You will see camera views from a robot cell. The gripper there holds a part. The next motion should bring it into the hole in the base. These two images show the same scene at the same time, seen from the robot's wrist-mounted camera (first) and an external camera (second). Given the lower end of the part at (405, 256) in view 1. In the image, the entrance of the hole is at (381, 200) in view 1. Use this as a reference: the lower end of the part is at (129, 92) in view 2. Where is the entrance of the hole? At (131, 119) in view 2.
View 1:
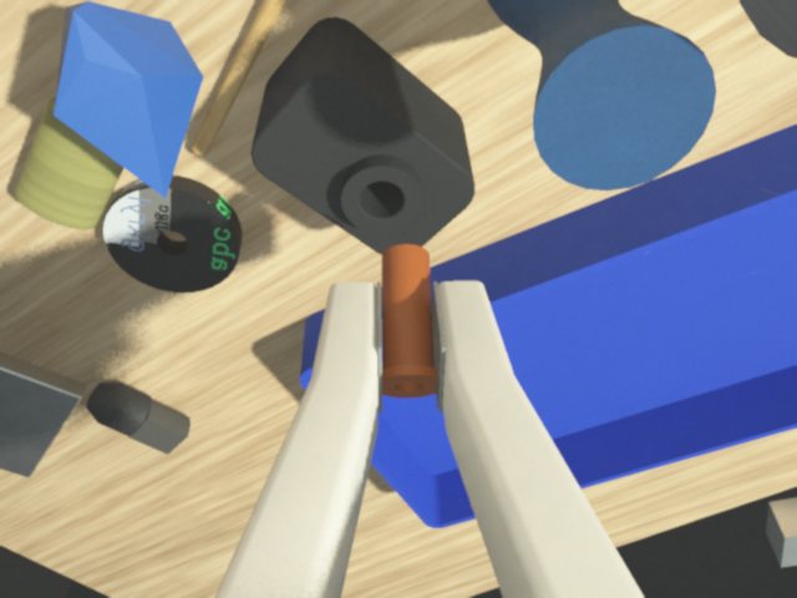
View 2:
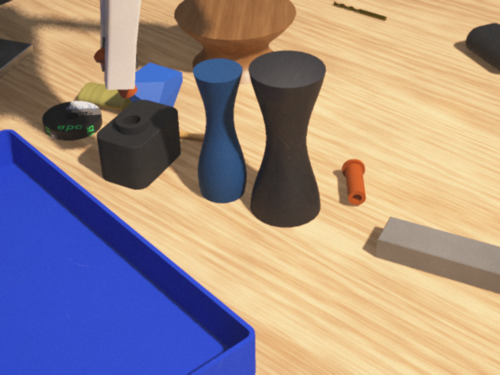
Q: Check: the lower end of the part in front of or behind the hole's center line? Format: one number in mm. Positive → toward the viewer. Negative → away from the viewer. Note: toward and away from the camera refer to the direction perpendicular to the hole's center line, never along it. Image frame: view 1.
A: 0

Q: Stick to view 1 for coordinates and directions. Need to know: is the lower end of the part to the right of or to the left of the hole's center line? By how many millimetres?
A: 5 mm right

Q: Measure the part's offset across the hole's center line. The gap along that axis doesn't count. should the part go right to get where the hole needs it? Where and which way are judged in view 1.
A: no

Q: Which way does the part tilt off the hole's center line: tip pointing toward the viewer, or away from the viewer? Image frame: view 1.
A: toward

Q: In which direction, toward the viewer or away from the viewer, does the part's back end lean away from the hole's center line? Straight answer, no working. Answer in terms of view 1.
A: away

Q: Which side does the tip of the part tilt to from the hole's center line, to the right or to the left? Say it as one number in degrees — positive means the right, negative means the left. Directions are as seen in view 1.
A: 0.9
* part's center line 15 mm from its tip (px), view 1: (407, 319)
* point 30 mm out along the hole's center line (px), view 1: (383, 284)
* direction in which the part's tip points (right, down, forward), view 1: [-0.02, -0.90, 0.44]
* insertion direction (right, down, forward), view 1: [-0.03, -0.67, 0.74]
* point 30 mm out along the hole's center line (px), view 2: (126, 75)
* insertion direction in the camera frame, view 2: [0.01, 0.80, 0.60]
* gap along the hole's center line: 21 mm
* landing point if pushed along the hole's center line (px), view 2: (132, 123)
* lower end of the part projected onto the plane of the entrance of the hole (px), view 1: (402, 200)
